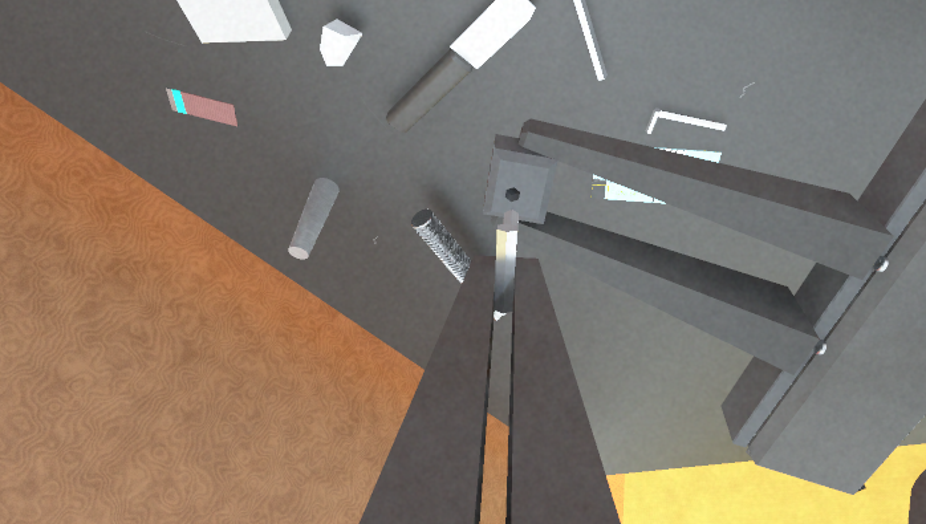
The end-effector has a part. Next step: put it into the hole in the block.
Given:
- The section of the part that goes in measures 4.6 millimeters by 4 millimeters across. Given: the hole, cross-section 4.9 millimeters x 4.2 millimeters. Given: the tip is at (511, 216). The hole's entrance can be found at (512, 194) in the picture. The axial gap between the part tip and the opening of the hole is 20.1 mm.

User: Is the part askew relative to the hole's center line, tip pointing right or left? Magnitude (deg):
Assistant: Right, 1 deg
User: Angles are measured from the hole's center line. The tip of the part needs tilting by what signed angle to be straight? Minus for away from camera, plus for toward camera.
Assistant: +3°
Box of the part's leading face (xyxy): [504, 209, 518, 223]
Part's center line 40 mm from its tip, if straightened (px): (508, 291)
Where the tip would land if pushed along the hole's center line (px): (512, 188)
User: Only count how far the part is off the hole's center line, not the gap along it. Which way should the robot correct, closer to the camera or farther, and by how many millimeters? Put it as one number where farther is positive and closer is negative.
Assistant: +2 mm
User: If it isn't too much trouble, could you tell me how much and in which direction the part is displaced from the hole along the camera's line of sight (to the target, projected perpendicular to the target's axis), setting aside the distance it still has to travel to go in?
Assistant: 2 mm toward the camera
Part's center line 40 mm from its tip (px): (505, 284)
